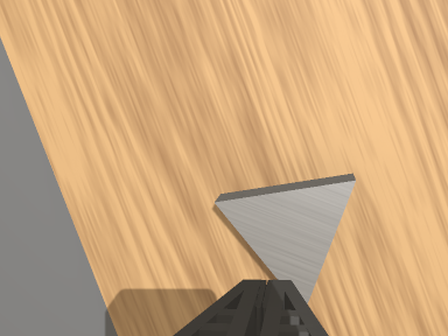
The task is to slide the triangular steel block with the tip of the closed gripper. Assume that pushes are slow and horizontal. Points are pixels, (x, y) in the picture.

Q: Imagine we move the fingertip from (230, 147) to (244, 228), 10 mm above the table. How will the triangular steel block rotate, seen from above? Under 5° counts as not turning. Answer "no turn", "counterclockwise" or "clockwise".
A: counterclockwise
